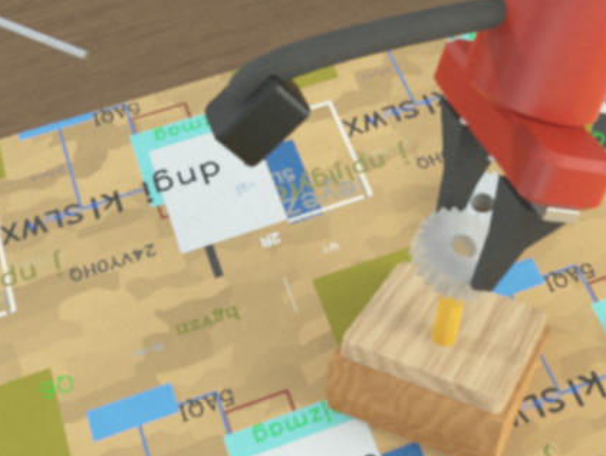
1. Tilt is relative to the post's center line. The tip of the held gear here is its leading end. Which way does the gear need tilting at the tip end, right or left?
Right

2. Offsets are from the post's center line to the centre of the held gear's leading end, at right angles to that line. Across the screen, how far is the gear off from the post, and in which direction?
2.8 mm to the left

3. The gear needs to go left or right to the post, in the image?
Right

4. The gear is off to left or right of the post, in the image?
Left

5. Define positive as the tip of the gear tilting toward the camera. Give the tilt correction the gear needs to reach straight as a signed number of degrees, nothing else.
16

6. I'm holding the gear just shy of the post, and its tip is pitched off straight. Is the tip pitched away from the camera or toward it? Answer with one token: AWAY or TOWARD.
AWAY

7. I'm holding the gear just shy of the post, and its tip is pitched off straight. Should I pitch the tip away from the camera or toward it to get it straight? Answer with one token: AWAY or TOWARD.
TOWARD
